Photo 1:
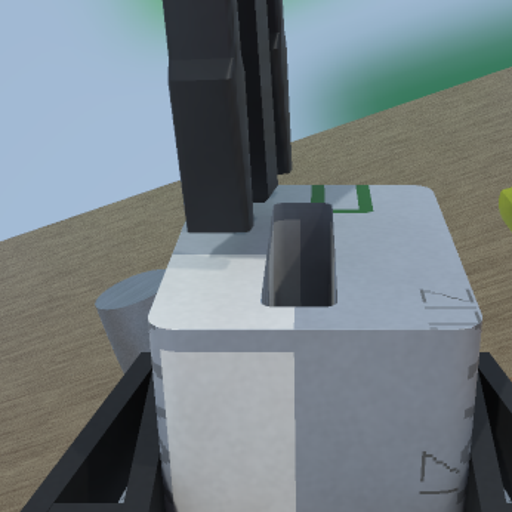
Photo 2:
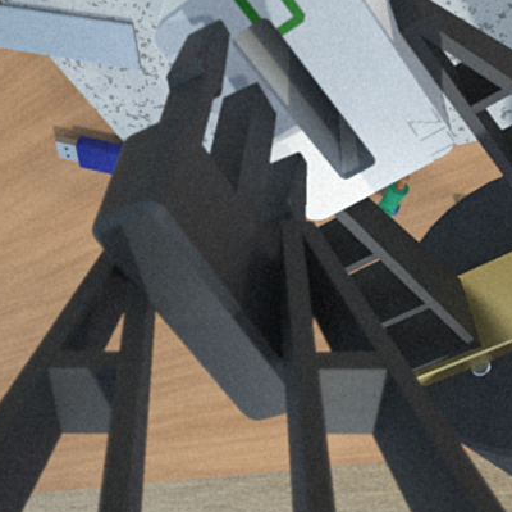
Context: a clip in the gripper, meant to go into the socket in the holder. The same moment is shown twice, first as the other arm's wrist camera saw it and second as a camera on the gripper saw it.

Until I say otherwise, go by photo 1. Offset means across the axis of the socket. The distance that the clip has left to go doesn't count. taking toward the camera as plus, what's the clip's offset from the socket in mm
-7.0 mm

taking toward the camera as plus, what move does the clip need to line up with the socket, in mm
+7.0 mm

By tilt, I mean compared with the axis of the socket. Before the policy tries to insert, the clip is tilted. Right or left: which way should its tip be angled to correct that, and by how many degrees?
Left, 2.5 degrees

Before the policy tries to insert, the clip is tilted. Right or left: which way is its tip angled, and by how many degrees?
Right, 2.5 degrees

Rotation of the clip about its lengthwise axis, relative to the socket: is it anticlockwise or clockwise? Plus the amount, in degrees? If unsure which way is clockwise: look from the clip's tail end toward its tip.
Clockwise, 7.1°
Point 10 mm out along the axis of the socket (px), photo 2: (308, 141)
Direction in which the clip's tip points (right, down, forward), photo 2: [0.12, -0.68, 0.72]
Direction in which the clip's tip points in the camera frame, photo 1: [0.05, 0.89, 0.45]
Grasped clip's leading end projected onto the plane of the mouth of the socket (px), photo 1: (246, 226)

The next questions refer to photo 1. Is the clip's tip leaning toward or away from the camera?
It's leaning toward the camera.

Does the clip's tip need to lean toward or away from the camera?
It needs to lean away from the camera.
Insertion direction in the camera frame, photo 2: [0.06, -0.69, 0.72]
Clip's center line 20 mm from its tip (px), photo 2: (235, 183)
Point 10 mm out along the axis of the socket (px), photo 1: (300, 144)
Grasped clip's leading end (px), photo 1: (245, 197)
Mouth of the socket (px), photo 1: (301, 247)
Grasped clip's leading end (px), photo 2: (250, 103)
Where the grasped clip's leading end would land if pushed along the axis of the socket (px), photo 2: (251, 92)

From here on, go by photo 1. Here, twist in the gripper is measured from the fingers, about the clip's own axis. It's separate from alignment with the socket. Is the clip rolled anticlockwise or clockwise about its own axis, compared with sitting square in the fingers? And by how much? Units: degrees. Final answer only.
Anticlockwise, 31.1°
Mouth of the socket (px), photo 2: (307, 104)

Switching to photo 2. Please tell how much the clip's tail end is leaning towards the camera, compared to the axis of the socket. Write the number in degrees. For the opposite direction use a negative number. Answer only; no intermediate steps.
0.5

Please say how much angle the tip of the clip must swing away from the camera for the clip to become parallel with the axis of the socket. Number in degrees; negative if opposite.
-0.5
